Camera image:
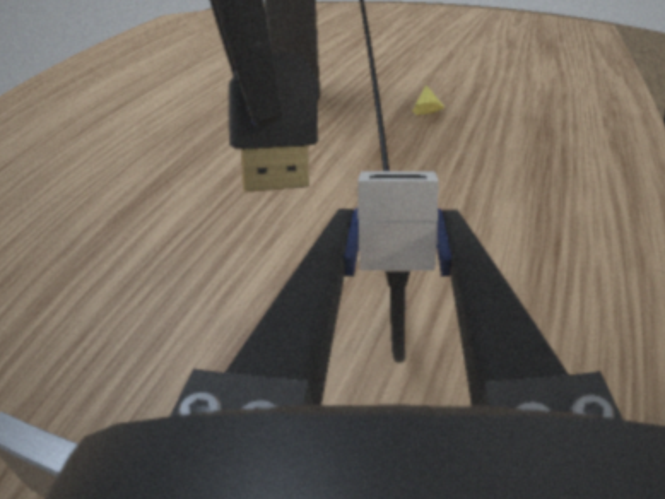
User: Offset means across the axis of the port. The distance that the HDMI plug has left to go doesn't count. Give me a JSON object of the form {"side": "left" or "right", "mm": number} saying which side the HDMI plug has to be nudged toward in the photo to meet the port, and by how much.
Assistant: {"side": "right", "mm": 28}

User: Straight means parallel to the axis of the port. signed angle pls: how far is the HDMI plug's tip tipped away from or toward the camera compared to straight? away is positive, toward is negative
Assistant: -4°

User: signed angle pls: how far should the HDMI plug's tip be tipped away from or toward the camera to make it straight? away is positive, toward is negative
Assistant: +4°

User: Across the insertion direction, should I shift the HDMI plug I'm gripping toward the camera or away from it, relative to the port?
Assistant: I should shift it away from the camera.
